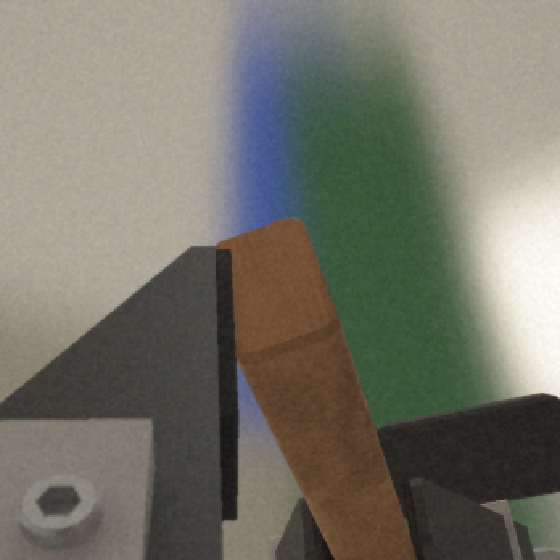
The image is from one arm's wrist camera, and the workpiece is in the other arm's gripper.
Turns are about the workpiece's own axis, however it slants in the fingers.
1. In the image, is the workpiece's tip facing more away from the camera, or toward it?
toward
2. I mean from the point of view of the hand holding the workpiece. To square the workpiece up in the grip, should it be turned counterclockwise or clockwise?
counterclockwise
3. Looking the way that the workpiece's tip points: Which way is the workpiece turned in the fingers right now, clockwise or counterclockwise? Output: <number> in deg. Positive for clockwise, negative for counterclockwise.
9
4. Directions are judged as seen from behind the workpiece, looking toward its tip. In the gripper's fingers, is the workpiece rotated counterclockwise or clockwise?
clockwise
